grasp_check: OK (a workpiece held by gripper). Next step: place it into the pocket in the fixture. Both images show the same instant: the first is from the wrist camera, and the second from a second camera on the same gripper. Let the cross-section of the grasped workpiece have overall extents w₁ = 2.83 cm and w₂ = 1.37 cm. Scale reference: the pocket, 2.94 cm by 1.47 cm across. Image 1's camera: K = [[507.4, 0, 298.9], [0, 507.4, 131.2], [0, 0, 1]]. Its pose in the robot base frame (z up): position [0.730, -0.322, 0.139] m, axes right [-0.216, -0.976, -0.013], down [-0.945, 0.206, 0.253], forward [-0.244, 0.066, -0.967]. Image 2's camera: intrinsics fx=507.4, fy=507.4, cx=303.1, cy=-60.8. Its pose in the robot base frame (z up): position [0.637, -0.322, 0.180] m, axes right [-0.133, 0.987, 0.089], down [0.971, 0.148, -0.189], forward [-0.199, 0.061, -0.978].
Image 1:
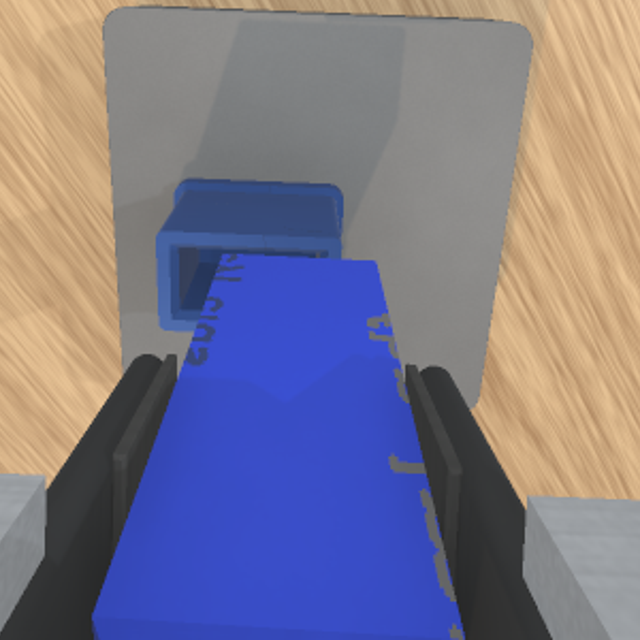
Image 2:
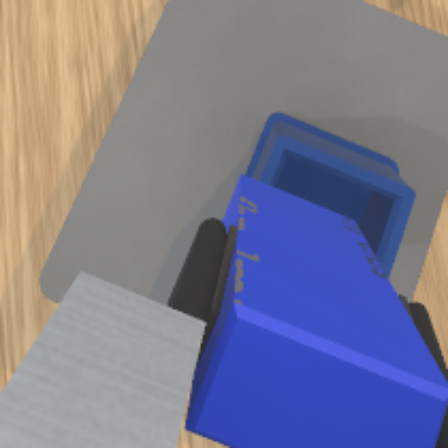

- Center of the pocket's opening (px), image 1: (248, 285)
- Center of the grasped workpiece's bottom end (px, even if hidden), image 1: (298, 287)
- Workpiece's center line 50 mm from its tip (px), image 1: (281, 579)
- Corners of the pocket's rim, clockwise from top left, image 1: (176, 250), (320, 256), (317, 319), (178, 314)
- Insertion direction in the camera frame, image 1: [0.01, -0.25, 0.97]
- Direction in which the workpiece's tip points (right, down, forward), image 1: [0.03, -0.25, 0.97]
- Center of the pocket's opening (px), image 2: (331, 208)
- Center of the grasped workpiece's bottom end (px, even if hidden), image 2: (286, 226)
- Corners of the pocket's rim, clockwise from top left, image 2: (287, 156), (396, 201), (375, 262), (264, 216)
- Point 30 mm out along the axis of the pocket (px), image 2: (353, 261)
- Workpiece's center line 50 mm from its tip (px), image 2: (313, 365)
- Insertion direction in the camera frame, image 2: [-0.09, 0.19, 0.98]
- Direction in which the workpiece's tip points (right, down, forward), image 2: [-0.10, 0.18, 0.98]
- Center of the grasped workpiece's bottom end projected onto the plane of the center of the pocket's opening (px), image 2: (284, 214)
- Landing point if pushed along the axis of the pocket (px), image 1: (298, 265)
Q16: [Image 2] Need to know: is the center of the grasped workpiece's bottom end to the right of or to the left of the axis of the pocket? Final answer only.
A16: Left
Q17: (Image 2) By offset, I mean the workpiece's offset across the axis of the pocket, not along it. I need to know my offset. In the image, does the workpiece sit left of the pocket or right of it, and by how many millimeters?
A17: Left of it, 11.2 mm
